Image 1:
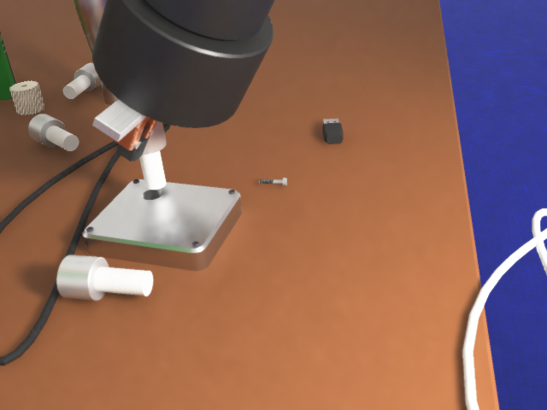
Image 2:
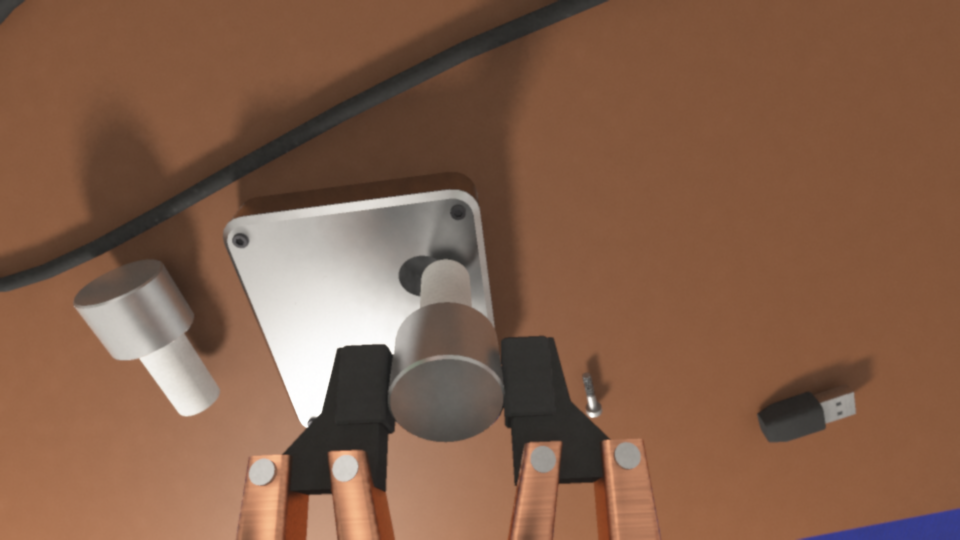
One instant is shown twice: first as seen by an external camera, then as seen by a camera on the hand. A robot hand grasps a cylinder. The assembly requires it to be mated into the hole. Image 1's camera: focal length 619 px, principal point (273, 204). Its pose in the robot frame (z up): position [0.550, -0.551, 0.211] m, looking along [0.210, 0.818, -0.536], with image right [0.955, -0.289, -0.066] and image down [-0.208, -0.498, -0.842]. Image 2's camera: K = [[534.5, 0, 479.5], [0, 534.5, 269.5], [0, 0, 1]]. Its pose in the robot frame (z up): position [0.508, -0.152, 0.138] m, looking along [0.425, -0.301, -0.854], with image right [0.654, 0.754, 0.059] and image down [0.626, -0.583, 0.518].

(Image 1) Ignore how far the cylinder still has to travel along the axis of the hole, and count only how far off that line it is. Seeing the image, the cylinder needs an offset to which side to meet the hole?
The left
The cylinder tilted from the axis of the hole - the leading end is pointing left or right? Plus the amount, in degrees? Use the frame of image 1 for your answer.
Right, 1°
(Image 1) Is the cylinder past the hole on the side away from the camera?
Yes
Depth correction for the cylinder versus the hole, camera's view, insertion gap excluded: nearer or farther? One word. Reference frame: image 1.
nearer
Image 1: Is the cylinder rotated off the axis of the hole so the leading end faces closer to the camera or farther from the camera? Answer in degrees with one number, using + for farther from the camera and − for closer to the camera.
-1
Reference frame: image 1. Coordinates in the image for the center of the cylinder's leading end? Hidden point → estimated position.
(155, 184)
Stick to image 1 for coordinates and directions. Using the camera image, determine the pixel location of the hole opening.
(152, 194)
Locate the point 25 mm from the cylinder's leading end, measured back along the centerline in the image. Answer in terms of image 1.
(148, 149)
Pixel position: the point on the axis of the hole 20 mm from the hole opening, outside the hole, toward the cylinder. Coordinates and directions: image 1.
(146, 166)
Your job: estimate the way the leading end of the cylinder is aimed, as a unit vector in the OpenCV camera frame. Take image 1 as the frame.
[0.08, 0.85, 0.53]
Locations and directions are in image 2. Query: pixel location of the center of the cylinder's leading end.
(445, 280)
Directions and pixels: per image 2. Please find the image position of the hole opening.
(422, 276)
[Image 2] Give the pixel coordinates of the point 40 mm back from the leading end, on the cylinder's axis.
(446, 384)
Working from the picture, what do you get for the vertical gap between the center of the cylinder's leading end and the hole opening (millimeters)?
4 mm
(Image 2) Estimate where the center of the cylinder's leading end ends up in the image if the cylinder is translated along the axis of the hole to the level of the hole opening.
(445, 273)
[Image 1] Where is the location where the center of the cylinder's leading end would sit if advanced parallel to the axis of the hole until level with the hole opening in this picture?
(156, 189)
